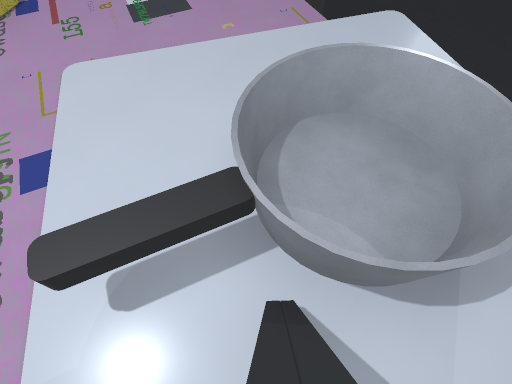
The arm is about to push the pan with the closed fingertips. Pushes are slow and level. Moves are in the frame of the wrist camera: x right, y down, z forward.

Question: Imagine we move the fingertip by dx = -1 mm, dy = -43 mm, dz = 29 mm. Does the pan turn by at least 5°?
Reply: Yes.

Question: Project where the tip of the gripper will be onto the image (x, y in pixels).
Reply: (275, 215)

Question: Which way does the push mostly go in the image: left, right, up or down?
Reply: up

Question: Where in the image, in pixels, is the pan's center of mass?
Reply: (353, 169)

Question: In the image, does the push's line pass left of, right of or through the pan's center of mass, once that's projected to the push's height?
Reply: Left of it
